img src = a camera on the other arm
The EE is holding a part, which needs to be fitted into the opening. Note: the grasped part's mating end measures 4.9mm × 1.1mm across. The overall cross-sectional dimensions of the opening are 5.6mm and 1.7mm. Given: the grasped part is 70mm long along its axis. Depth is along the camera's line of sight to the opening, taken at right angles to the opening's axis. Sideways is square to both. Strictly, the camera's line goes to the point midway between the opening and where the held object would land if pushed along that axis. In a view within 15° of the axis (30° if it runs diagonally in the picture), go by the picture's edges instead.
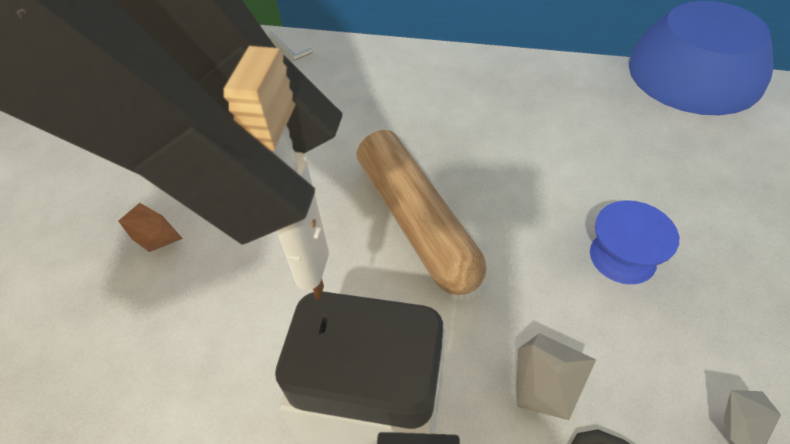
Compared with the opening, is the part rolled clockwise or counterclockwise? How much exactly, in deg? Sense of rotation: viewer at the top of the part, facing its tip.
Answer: 0°
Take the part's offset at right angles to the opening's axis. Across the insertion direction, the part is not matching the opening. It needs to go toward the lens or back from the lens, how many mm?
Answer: Toward the lens, 4 mm.
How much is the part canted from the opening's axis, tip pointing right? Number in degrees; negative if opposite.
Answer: 0
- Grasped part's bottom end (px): (320, 292)
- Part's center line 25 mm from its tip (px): (303, 235)
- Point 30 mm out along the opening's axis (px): (304, 264)
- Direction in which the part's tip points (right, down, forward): [0.04, 0.62, 0.79]
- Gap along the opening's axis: 11 mm
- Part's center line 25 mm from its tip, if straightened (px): (303, 235)
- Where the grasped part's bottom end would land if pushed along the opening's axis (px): (326, 311)
